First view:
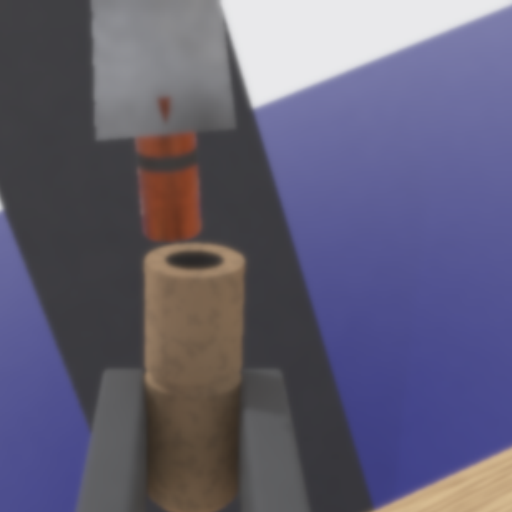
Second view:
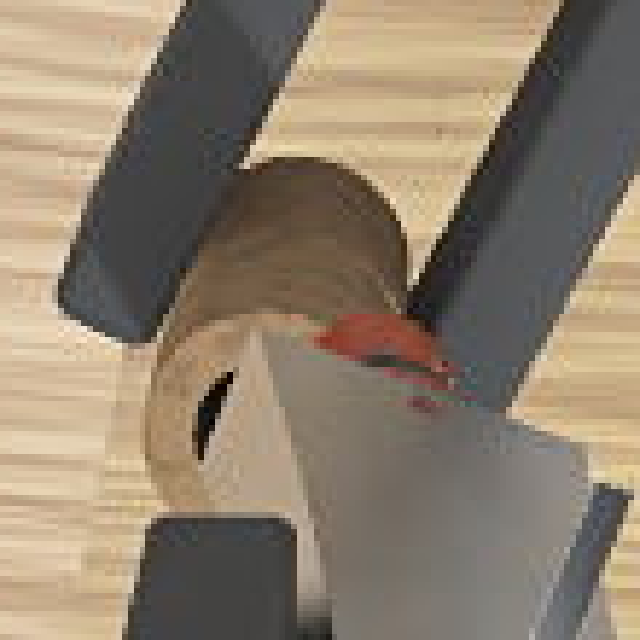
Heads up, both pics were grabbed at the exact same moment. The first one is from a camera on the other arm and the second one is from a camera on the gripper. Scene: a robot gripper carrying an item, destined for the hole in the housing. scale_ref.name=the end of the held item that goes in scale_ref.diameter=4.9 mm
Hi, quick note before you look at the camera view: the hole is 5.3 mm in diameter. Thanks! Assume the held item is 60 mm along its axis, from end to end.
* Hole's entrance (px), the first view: [194, 259]
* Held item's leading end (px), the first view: [172, 231]
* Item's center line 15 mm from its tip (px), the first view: [159, 53]
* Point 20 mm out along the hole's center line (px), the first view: [197, 28]
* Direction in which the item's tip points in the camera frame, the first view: [0.06, 0.88, 0.48]
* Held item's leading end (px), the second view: [374, 381]
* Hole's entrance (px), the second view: [270, 436]
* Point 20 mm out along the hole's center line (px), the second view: [240, 624]
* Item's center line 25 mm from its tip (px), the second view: [429, 608]
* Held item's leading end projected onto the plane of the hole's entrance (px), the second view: [377, 348]
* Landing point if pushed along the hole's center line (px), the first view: [172, 277]
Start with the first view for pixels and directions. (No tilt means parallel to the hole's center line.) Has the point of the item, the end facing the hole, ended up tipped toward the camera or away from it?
Away from it
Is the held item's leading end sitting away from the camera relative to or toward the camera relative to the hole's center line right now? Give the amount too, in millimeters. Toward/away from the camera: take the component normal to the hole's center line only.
Toward, 4.4 mm
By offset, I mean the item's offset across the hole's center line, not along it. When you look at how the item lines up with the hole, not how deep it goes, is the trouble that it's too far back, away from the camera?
No
